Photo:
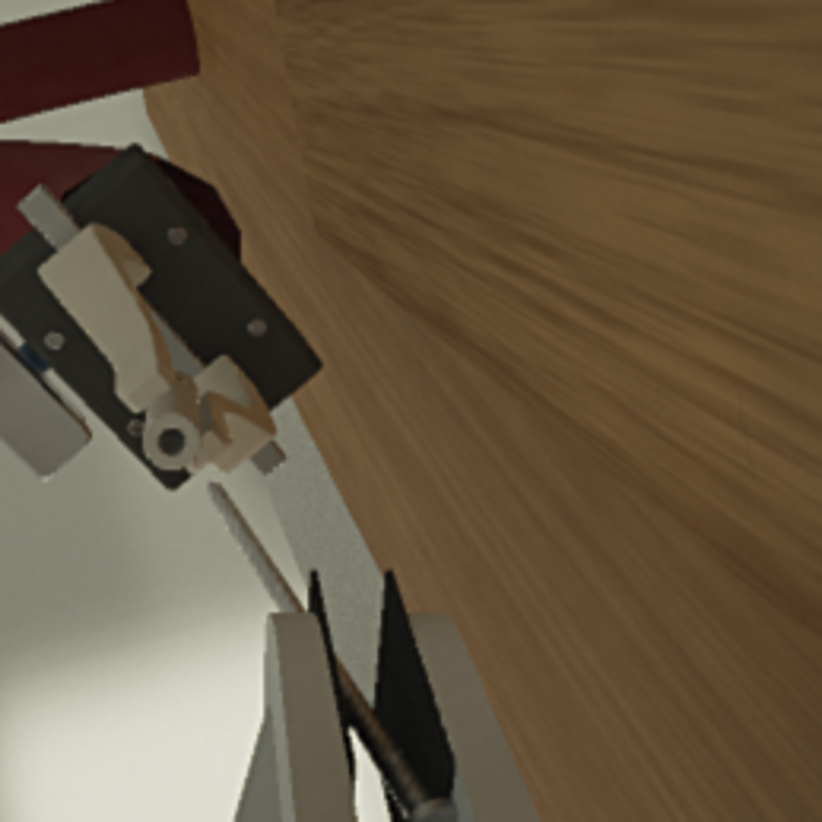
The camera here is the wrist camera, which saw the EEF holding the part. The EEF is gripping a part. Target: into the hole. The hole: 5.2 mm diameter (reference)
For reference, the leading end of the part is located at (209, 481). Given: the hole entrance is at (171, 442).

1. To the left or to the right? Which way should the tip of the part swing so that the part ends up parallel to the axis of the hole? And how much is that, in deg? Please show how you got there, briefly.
Tip at (209, 481)
50 mm back along its center line: (327, 665)
If it were straight, that would be at (221, 657)
The difference has a component of 106.9 px to the right
At about 10.0 px/mm, that's 106.9 / 10.0 = 10.7 mm
Its tail end leans asin(10.7 / 50) = 12° that way, so its tip points to the left
Answer: Right, 12°
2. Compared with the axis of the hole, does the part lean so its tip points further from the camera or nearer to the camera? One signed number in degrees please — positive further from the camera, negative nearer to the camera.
-2
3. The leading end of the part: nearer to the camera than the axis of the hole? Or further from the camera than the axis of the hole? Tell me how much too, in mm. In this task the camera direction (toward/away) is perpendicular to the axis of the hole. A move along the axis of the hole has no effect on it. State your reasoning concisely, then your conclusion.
Tip at (209, 481), hole at (171, 442)
Gap along the axis ≈ 29.6 mm
Pushed straight in, it lands at (205, 426)
Its miss has a component of 15.6 px nearer to the camera
Scale that way ≈ 5.23 px/mm
Offset = 15.6 / 5.23 = 3.0 mm
Answer: Nearer, 3.0 mm
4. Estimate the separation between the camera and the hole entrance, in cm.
17.3 cm
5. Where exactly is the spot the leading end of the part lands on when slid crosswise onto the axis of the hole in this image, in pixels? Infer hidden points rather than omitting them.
(168, 500)
